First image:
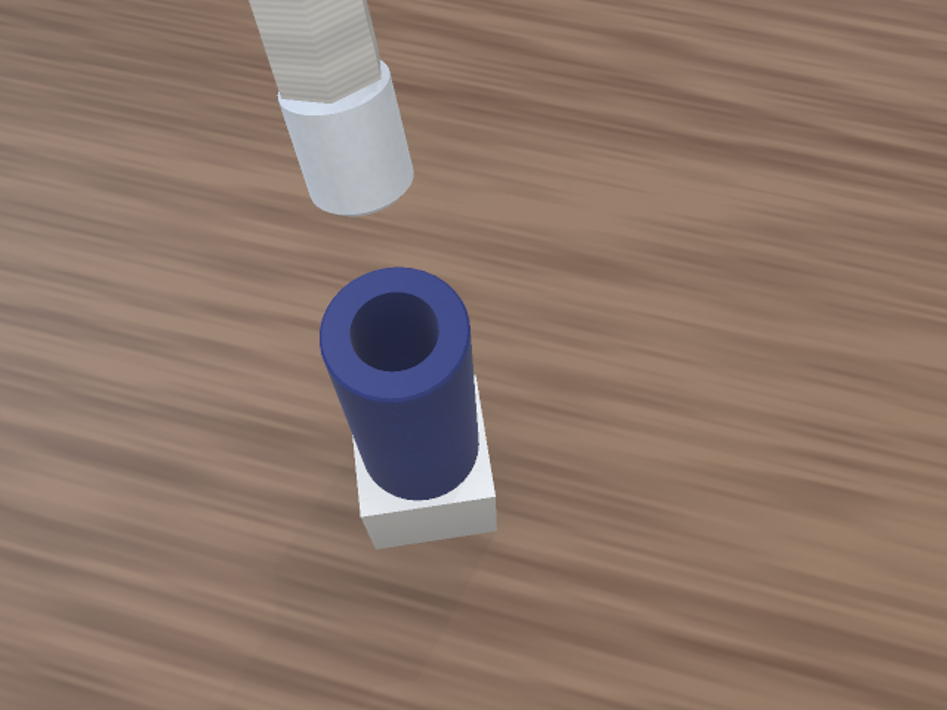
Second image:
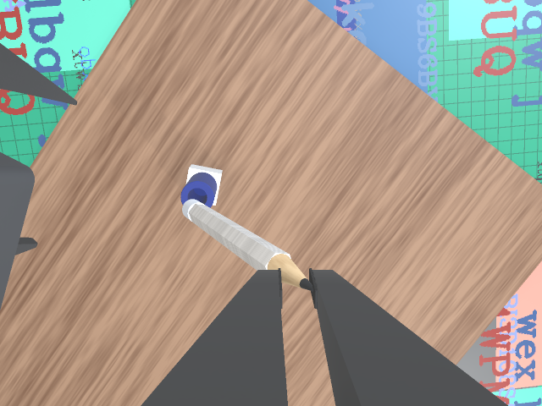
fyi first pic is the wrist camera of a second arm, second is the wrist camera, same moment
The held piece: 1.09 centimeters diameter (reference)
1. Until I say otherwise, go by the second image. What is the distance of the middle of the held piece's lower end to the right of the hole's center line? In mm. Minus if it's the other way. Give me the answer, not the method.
-0.4
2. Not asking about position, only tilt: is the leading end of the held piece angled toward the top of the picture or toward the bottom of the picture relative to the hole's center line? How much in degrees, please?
0°
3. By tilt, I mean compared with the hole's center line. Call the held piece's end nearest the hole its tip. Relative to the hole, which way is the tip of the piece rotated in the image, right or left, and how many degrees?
Left, 21 degrees
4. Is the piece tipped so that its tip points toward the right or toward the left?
Its tip points toward the left.
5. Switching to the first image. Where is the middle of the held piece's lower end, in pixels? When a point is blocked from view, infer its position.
(364, 189)
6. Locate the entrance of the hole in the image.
(394, 331)
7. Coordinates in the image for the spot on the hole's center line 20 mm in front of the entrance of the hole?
(376, 252)
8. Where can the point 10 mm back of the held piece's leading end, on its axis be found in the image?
(339, 105)
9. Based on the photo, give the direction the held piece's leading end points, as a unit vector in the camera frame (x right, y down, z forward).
[0.16, 0.70, 0.70]
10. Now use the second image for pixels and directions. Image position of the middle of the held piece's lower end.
(191, 208)
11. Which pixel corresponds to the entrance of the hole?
(197, 197)
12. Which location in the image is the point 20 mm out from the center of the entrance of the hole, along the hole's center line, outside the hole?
(194, 204)
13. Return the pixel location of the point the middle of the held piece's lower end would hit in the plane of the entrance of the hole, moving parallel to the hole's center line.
(196, 197)
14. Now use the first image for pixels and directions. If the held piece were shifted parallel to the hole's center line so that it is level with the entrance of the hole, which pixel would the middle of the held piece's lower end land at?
(396, 333)
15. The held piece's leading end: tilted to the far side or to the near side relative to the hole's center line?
Near side
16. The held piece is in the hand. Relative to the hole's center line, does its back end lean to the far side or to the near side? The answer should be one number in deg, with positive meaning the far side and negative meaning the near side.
21
